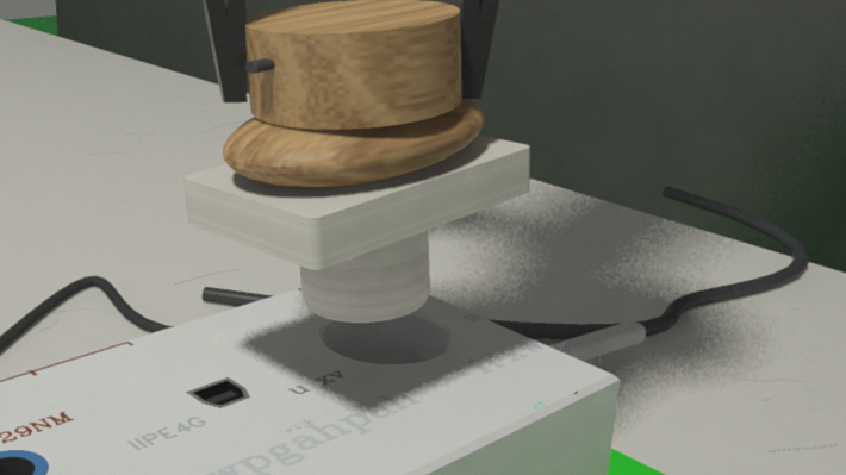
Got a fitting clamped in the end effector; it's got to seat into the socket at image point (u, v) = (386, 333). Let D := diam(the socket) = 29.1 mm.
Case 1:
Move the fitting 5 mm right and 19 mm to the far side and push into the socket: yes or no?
No. Tilt the fitting's tail end 4.9° right, pivoting on its lower end. Then make that move, and slide it straight in.
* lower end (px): (366, 297)
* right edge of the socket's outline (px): (449, 336)
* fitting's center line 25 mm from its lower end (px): (360, 181)
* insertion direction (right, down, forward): [-0.03, 0.94, 0.33]
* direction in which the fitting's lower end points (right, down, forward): [0.06, 0.94, 0.33]
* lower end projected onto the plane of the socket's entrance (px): (363, 370)
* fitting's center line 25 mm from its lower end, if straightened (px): (371, 181)
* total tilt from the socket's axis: 4.9°
